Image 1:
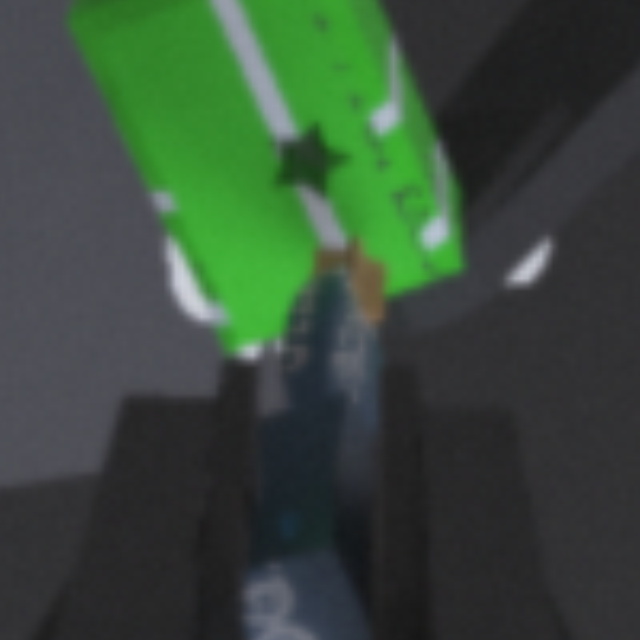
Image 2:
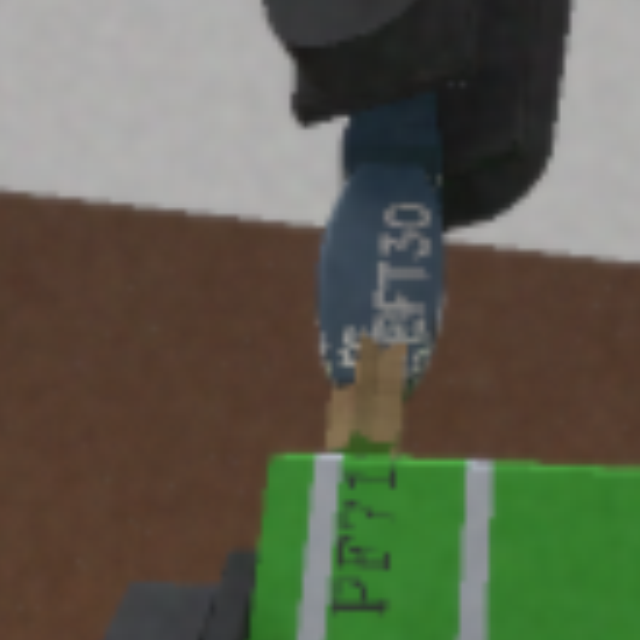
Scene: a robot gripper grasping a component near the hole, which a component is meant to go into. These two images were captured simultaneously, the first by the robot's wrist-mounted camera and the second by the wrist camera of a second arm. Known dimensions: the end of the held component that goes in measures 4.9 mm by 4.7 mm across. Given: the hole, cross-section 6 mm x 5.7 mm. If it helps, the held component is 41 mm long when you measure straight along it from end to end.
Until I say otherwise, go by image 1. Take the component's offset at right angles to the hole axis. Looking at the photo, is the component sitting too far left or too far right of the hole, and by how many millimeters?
Too far right, 3.1 mm
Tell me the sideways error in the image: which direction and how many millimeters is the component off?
Right, 3.1 mm
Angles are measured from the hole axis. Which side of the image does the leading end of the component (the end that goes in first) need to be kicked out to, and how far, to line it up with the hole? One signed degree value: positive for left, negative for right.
3°
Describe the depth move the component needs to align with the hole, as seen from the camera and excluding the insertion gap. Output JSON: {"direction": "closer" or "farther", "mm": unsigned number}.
{"direction": "closer", "mm": 5.9}
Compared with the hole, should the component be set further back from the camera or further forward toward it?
Further forward
